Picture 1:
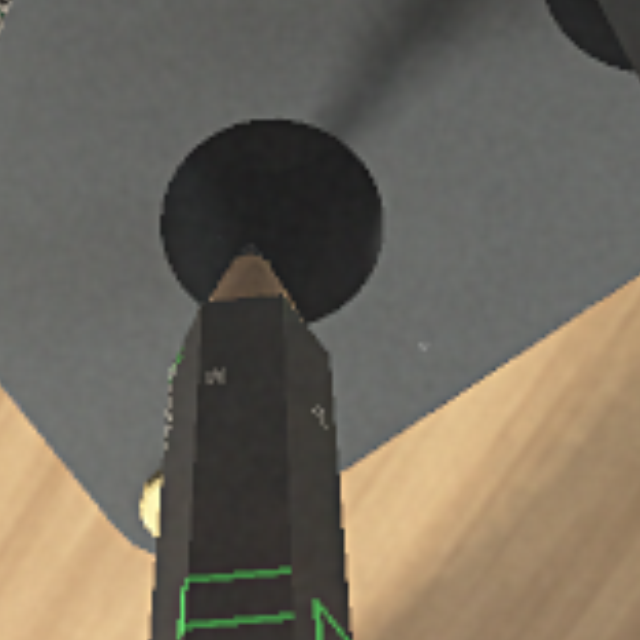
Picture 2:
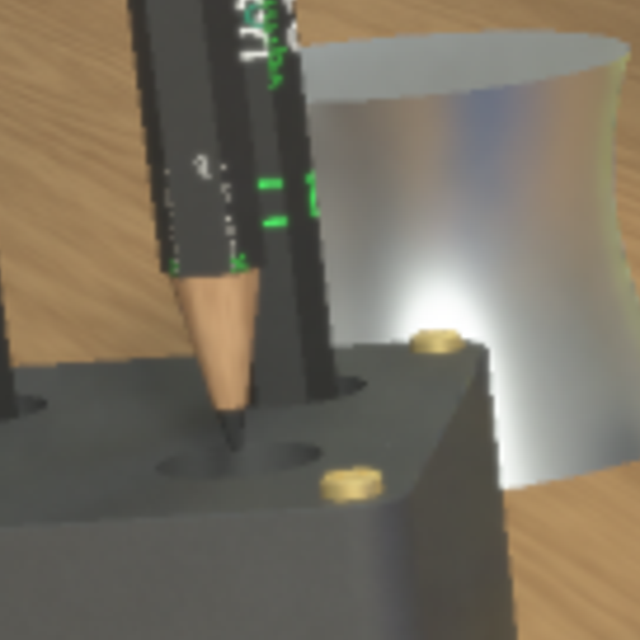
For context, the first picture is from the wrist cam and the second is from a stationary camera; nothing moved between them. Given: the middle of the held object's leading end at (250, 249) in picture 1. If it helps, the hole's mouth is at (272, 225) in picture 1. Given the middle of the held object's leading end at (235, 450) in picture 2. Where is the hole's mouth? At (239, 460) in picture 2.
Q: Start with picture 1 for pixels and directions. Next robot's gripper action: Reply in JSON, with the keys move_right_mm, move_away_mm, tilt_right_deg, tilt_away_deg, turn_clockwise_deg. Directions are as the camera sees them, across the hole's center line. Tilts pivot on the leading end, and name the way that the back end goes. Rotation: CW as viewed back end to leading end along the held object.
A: {"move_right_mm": 1.6, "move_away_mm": -1.3, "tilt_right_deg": 0, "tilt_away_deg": 0, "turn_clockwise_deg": 0}
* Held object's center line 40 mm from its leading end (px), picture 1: (249, 553)
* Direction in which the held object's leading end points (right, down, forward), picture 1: [0.02, -0.21, 0.98]
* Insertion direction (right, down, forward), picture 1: [0.02, -0.21, 0.98]
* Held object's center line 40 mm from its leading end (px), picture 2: (185, 32)
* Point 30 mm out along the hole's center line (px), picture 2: (202, 150)
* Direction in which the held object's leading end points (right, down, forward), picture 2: [0.06, 0.94, 0.33]
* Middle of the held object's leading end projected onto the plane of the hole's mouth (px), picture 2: (237, 464)
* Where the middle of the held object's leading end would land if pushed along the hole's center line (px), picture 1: (250, 241)
